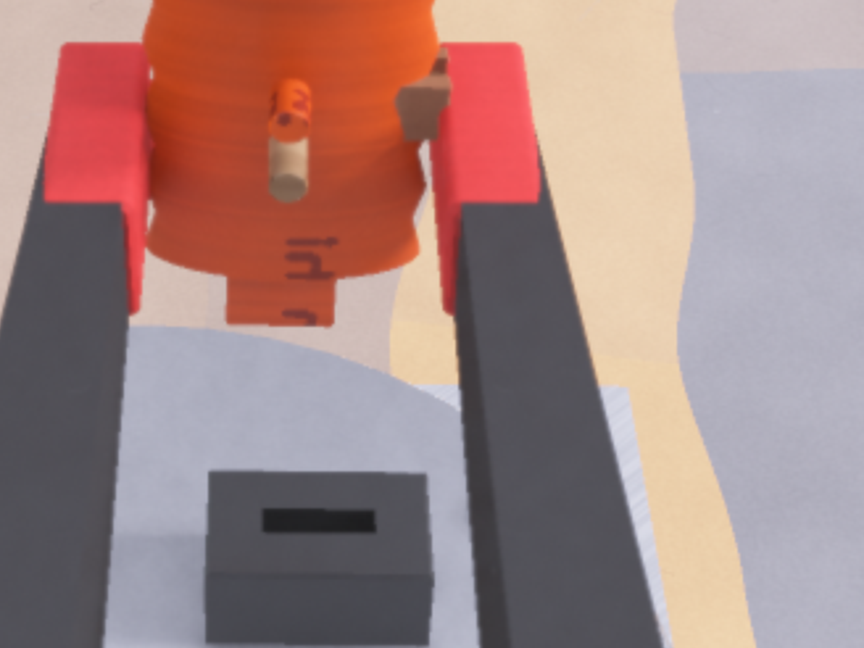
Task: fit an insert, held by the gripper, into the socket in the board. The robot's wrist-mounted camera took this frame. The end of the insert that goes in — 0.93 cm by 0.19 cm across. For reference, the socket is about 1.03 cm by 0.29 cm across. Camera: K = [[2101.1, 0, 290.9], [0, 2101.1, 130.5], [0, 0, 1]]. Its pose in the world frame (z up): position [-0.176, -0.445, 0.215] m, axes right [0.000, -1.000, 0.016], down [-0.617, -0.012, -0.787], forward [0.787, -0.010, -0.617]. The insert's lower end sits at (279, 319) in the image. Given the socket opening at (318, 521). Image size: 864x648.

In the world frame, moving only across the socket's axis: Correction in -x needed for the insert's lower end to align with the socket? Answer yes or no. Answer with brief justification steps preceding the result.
Move right ≈ 3.9 mm, along [-0.02, -1.00, 0.00]
Move away from the camera ≈ -4.8 mm, along [1.00, -0.02, 0.00]
x: 3.9 × -0.02 + -4.8 × 1.0 = -4.9 mm
Answer: yes
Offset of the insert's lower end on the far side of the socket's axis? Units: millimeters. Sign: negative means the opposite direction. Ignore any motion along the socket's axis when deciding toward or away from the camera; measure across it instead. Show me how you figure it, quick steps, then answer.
Tip at (279, 319), socket at (318, 521)
Gap along the axis ≈ 20.3 mm
Pushed straight in, it lands at (276, 480)
Its miss has a component of 39.5 px away from the camera
Scale that way ≈ 8.28 px/mm
Offset = 39.5 / 8.28 = 4.8 mm
Answer: 4.8
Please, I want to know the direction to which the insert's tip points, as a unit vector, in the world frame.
[0.00, 0.02, -1.00]
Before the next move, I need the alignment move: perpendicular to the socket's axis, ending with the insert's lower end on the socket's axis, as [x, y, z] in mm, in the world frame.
[-4.9, -3.8, 0.0]
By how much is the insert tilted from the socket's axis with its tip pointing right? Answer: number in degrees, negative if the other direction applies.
-1
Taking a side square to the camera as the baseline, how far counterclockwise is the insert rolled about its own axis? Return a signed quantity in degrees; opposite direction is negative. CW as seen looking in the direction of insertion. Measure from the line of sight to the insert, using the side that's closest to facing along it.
1
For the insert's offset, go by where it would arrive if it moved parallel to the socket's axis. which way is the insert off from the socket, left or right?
left
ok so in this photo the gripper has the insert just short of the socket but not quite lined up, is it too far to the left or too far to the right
too far to the left
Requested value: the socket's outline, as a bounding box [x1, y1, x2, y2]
[261, 508, 376, 533]
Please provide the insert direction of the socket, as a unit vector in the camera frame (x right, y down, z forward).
[-0.02, 0.79, 0.62]
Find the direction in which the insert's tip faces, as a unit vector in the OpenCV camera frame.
[-0.03, 0.79, 0.62]
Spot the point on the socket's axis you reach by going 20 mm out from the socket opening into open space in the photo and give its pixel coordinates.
(324, 361)
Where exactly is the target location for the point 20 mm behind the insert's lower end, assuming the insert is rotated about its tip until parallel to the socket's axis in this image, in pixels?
(282, 137)
